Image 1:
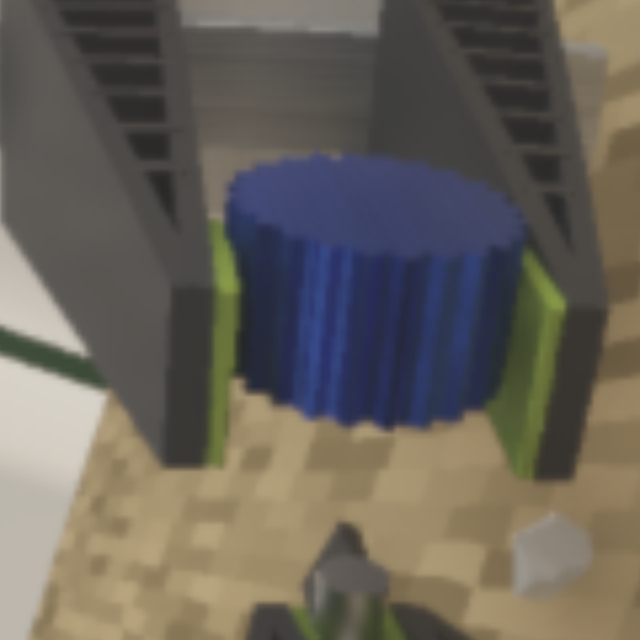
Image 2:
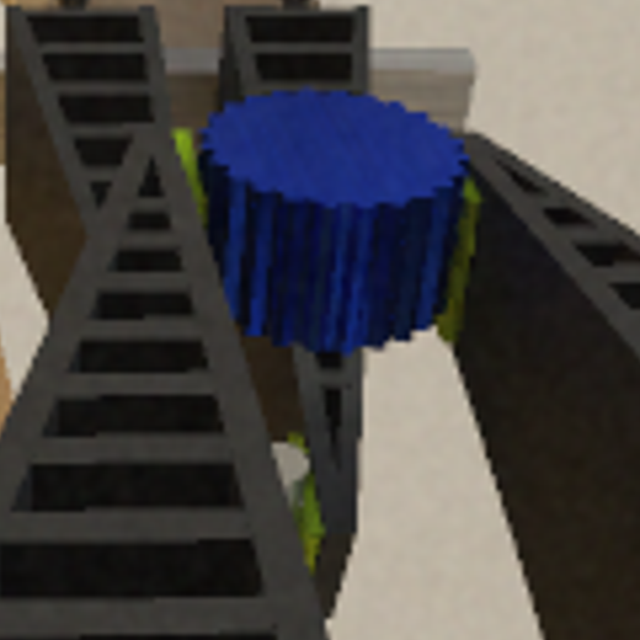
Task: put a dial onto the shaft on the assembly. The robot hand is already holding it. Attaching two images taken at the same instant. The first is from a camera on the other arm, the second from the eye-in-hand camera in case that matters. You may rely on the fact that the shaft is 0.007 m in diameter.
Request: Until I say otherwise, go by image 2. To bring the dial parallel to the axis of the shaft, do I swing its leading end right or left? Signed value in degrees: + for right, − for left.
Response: -1
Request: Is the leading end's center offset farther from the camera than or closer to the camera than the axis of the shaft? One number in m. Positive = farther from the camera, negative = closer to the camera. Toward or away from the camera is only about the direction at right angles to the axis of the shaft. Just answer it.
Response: 0.001
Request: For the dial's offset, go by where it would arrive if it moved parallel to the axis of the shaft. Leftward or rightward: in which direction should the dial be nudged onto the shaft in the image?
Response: Leftward
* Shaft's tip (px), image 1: (354, 575)
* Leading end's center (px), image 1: (359, 361)
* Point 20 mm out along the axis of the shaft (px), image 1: (379, 388)
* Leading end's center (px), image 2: (319, 281)
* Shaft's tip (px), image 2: (276, 461)
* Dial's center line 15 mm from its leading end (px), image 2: (334, 144)
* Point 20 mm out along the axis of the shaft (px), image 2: (296, 306)
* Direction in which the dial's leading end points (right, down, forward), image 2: [0.01, 0.89, 0.45]
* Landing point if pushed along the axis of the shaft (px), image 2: (295, 459)
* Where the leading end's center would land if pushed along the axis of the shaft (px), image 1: (333, 576)
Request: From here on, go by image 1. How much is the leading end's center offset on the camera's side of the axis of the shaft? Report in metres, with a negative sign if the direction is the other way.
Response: 0.001
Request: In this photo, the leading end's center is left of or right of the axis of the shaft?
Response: Left
